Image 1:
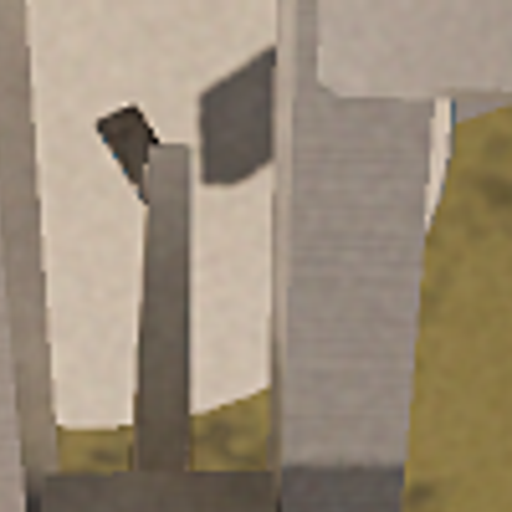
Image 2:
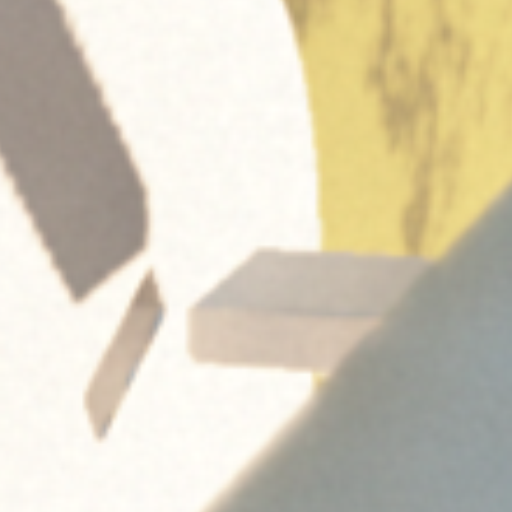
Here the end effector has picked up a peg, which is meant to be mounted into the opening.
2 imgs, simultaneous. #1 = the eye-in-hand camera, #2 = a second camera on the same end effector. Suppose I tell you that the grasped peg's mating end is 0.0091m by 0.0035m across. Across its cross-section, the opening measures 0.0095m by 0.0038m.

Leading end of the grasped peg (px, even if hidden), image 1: (171, 191)
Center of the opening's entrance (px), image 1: (142, 156)
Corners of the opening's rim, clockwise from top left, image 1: (94, 122), (135, 103), (189, 190), (148, 208)
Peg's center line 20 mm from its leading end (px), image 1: (167, 301)
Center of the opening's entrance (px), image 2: (127, 350)
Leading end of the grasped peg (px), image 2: (218, 303)
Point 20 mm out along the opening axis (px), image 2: (508, 377)
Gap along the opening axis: 0.43 cm
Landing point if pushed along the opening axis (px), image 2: (137, 297)
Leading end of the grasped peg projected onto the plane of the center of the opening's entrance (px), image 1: (171, 170)

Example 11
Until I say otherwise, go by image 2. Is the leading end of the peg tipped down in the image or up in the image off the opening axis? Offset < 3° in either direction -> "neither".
neither

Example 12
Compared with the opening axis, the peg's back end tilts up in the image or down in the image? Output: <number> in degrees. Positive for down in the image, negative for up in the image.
0

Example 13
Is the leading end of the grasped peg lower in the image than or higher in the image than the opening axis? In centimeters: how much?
Higher, 0.28 cm

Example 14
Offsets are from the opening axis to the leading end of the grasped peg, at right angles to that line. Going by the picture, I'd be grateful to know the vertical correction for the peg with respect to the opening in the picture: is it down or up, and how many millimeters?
Down, 2.8 mm

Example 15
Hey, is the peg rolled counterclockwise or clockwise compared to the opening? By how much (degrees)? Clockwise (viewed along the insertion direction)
Clockwise, 27°

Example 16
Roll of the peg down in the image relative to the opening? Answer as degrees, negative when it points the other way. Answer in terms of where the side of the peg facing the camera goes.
-27
